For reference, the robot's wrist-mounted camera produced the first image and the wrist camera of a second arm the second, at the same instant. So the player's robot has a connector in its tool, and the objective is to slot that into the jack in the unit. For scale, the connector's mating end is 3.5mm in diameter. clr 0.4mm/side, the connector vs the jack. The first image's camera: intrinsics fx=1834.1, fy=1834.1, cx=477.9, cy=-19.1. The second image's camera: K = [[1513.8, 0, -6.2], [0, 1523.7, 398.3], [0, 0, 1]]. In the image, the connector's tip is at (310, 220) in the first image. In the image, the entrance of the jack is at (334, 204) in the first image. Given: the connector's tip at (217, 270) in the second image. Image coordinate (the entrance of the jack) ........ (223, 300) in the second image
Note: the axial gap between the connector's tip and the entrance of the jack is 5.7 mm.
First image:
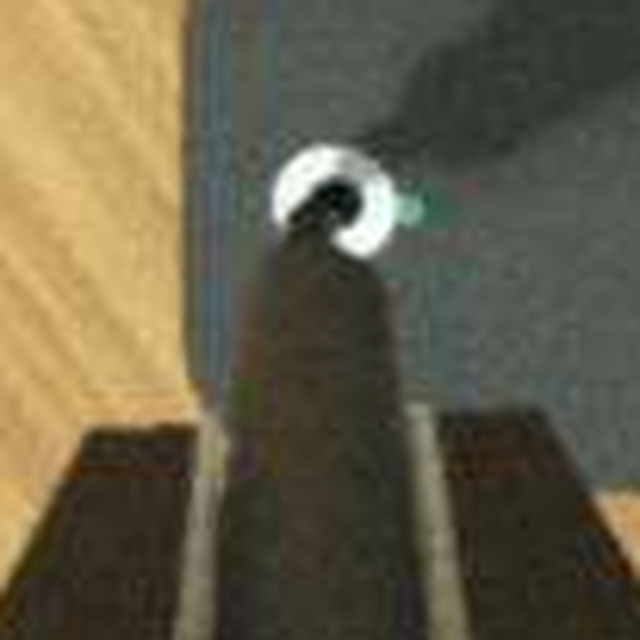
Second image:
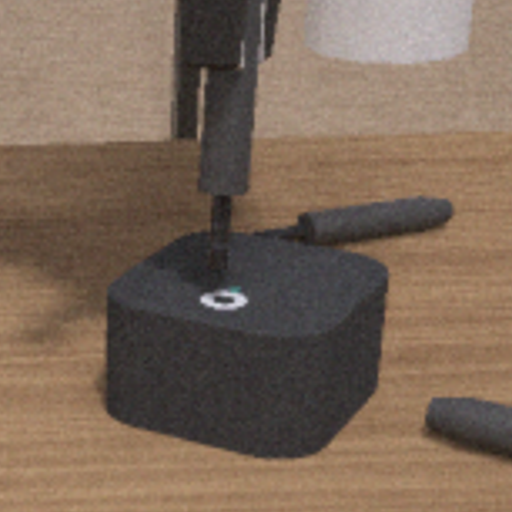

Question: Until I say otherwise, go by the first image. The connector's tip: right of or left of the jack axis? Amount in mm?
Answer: 1.3 mm left
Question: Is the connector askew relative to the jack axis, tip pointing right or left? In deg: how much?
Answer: 6° left
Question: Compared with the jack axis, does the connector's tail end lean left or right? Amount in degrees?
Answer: 6° right
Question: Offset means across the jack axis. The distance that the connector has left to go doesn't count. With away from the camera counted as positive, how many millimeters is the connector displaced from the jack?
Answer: -0.9 mm
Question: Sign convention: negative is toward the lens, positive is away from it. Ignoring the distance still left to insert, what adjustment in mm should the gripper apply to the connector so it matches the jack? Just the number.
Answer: 0.9
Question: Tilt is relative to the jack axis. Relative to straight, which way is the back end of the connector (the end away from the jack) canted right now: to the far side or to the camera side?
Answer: Camera side
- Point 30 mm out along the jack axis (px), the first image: (281, 425)
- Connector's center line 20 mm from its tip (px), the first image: (314, 357)
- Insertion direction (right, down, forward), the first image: [0.02, -0.26, 0.97]
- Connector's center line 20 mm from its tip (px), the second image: (225, 155)
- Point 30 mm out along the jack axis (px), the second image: (233, 133)
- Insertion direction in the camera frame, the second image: [0.01, 0.91, 0.42]
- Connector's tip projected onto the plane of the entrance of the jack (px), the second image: (215, 300)
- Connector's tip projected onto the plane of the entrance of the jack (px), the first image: (319, 187)
